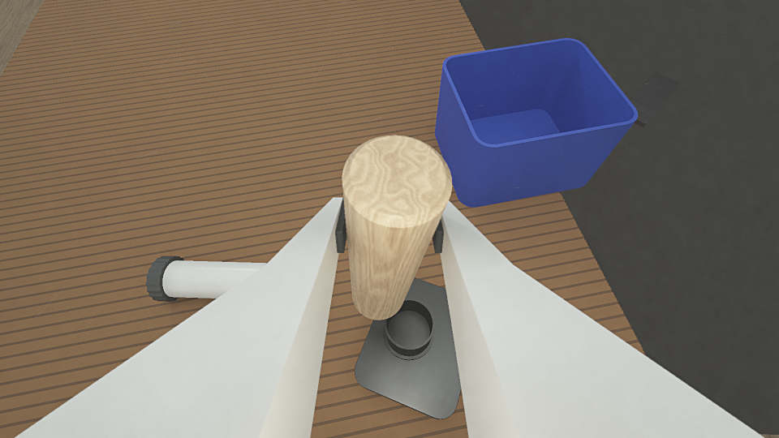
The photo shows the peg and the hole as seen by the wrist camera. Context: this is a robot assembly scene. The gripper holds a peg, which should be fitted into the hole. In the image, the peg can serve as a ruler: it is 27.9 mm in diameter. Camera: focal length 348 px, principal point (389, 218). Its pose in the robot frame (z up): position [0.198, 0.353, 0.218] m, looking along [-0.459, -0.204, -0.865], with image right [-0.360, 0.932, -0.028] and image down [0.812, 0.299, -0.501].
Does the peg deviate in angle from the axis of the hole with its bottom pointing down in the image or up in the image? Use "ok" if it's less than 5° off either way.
ok

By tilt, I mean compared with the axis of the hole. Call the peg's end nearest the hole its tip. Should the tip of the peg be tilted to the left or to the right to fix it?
The tip should be tilted to the right.

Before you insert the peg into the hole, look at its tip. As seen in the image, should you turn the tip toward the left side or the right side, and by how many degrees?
The right side, 6 degrees

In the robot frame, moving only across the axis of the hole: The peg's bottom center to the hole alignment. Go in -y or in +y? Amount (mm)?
+y, 18.8 mm

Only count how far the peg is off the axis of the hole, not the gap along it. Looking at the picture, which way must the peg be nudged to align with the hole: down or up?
Down

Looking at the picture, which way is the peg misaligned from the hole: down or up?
Up

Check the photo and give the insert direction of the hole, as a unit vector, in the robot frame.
[0.00, 0.00, -1.00]

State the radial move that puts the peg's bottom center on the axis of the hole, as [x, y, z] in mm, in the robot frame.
[0.6, 18.8, 0.0]

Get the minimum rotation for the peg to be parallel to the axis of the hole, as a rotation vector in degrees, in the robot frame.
[6, -1, 0]

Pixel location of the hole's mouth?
(409, 322)

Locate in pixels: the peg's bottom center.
(378, 294)

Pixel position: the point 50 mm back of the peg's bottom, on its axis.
(383, 262)

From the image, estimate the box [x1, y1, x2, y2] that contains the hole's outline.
[386, 300, 432, 347]

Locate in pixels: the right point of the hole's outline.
(432, 322)

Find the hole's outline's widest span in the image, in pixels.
47 px

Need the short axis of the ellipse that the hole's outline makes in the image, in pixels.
46 px

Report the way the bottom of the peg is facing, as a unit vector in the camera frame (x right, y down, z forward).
[-0.07, 0.46, 0.89]

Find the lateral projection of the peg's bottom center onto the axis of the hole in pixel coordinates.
(410, 307)

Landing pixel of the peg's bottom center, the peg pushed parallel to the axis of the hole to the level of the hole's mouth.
(381, 311)
